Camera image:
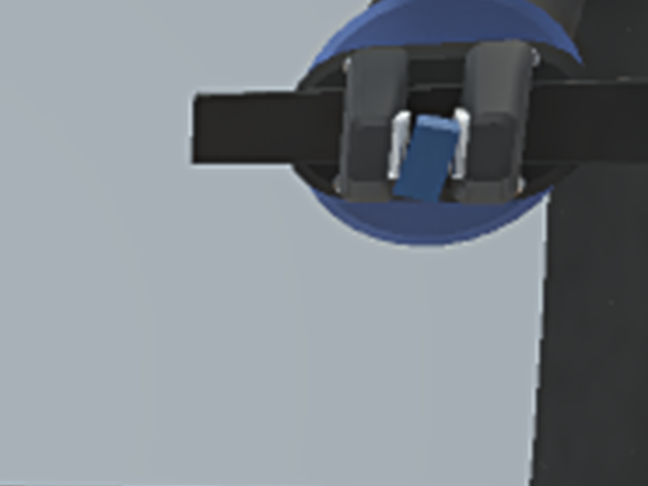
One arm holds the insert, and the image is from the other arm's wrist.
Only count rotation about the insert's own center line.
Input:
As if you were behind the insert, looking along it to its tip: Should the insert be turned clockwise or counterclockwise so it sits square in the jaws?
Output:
Clockwise
